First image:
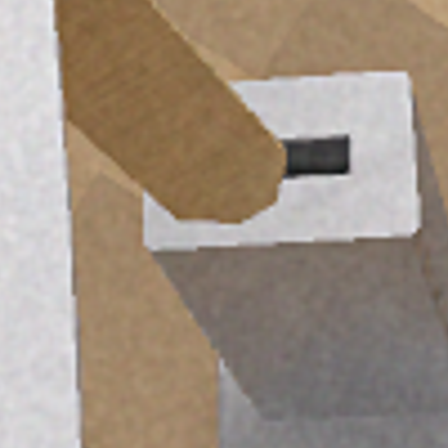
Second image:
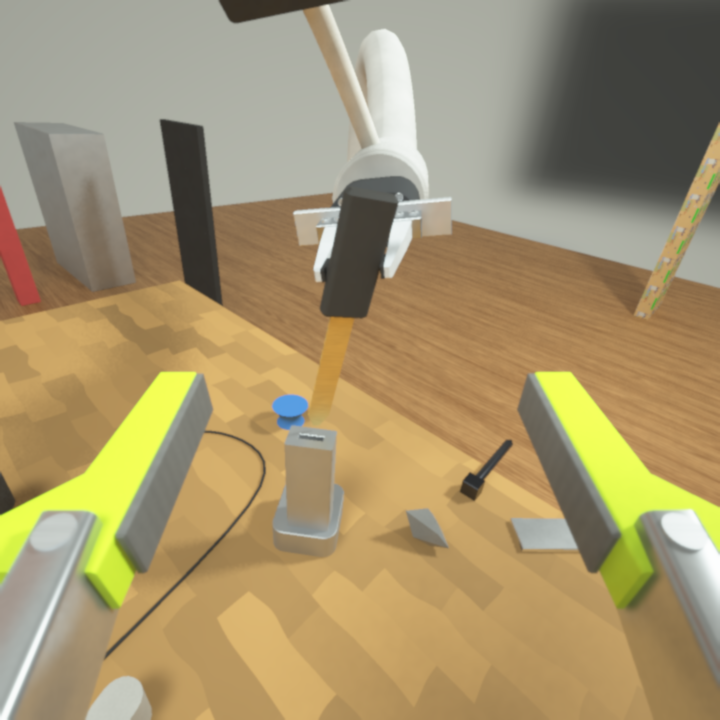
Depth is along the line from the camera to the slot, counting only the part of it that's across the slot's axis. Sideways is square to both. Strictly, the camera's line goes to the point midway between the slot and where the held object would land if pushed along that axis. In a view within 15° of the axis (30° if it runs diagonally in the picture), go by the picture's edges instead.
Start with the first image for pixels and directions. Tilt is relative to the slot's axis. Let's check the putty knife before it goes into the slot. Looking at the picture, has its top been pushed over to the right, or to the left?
Left

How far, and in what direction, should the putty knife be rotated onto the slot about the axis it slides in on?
24 degrees clockwise

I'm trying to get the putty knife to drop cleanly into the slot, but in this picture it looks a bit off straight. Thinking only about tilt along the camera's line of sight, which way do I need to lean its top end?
Toward the camera

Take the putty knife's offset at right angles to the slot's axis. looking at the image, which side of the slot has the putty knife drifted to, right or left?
left

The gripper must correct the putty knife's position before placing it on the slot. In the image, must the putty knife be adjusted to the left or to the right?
To the right

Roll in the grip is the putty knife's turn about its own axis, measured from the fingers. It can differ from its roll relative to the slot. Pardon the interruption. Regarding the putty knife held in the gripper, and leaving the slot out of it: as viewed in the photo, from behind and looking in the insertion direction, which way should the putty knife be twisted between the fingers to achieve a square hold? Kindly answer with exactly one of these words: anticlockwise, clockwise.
clockwise

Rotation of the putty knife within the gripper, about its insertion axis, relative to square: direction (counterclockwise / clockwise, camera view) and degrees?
counterclockwise, 25°

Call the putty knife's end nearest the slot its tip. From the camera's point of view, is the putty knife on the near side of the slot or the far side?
The near side.
